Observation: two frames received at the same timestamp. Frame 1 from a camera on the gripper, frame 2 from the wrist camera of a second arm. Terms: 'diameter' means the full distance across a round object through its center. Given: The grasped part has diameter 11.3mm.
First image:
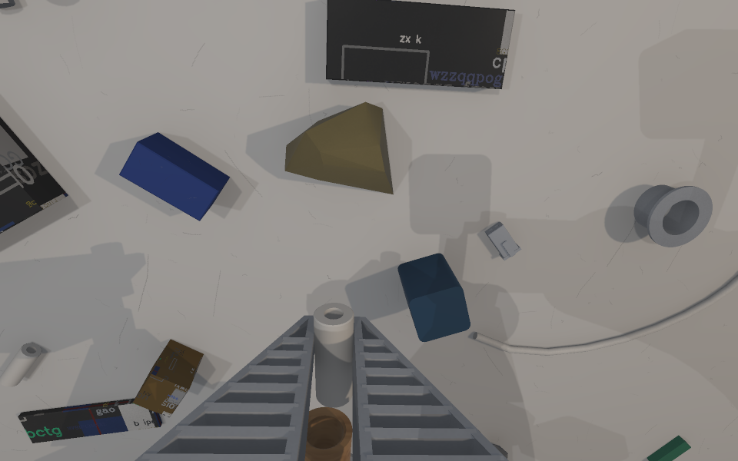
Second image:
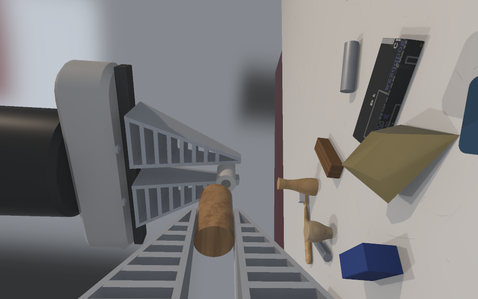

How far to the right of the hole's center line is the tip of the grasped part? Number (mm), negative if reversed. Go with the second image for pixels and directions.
+5.2
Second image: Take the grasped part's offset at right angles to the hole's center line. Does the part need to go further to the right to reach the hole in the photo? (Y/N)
N
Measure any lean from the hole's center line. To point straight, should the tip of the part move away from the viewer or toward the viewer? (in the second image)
away
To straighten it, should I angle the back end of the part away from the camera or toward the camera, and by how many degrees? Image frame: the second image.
Toward the camera, 2 degrees
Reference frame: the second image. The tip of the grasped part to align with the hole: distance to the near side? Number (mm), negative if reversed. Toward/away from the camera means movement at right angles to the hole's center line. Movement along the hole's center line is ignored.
-2.4
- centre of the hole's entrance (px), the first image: x=324, y=429
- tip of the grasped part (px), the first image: x=334, y=393
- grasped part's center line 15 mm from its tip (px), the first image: x=334, y=354
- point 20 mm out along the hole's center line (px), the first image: x=326, y=380
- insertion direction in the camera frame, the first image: [-0.07, 0.90, 0.43]
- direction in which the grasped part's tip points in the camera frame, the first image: [-0.03, 0.91, 0.41]
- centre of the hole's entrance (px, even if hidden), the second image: x=216, y=197
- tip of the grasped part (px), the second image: x=225, y=184
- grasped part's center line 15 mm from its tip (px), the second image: x=226, y=171
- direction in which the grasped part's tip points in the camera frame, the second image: [0.03, 0.38, -0.92]
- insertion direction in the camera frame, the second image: [0.05, 0.42, -0.91]
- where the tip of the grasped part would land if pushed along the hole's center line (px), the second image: x=226, y=194
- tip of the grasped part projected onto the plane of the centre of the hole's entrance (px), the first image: x=333, y=415
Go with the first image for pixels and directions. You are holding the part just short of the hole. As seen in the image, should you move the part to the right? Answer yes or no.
No
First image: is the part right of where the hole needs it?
yes
